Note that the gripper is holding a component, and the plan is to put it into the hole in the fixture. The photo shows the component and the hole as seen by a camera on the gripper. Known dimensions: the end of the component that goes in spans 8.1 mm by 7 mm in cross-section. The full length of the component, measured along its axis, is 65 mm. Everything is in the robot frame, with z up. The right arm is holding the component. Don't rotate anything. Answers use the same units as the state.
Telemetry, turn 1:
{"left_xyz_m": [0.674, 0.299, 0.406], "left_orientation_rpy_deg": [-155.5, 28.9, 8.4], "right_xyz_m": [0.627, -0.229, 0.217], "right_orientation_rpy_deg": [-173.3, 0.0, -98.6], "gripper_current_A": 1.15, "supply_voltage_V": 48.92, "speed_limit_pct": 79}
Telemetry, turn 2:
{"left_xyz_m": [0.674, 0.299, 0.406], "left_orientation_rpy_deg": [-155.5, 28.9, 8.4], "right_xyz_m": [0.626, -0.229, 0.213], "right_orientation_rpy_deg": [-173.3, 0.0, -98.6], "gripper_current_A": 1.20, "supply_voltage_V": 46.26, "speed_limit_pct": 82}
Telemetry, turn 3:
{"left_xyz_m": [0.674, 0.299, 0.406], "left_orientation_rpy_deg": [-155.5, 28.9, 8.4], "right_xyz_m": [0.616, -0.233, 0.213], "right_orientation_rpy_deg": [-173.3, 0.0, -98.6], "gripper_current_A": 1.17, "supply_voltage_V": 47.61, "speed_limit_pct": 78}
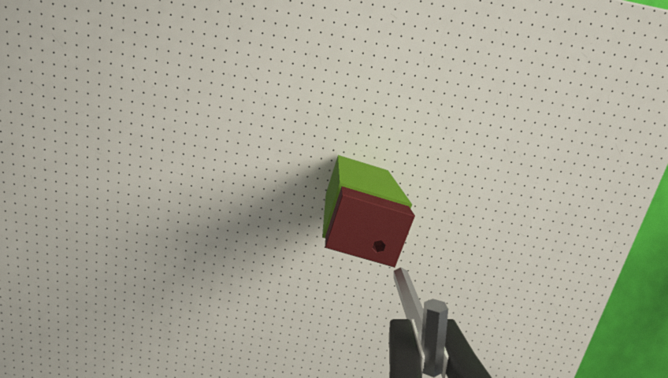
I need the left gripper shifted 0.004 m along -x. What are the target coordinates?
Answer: [0.670, 0.299, 0.406]
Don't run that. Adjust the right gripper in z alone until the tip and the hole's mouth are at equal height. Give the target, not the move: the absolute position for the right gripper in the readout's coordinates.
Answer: [0.616, -0.233, 0.174]
